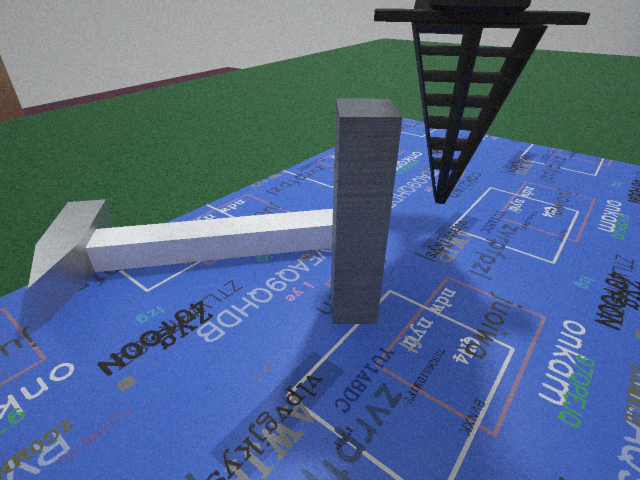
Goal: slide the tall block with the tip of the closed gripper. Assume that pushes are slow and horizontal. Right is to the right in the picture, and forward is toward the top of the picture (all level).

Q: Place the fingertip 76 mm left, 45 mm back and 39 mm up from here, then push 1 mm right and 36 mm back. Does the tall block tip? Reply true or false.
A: true
